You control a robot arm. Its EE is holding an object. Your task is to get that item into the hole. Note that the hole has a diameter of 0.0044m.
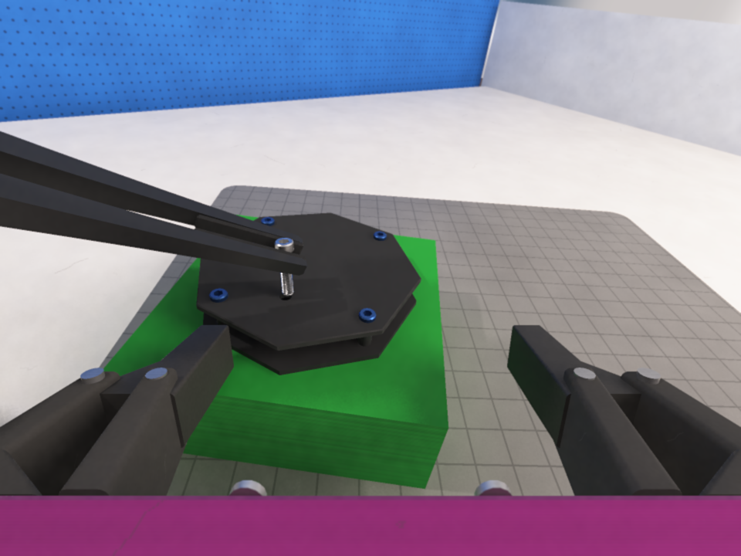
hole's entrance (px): (285, 296)
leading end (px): (288, 292)
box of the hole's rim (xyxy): [279, 292, 291, 300]
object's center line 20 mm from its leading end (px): (284, 242)
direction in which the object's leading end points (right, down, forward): [-0.05, 0.85, 0.53]
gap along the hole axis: 0.17 cm
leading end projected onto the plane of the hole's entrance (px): (288, 296)
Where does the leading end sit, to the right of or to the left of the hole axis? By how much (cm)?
right, 0.09 cm
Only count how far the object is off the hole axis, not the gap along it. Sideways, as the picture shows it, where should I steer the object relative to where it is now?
Further left
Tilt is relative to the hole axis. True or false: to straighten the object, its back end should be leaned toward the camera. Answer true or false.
true
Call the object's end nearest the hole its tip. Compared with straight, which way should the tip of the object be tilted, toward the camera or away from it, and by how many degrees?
Away from the camera, 5.9°
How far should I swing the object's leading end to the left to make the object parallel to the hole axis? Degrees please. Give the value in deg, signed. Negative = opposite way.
0.9
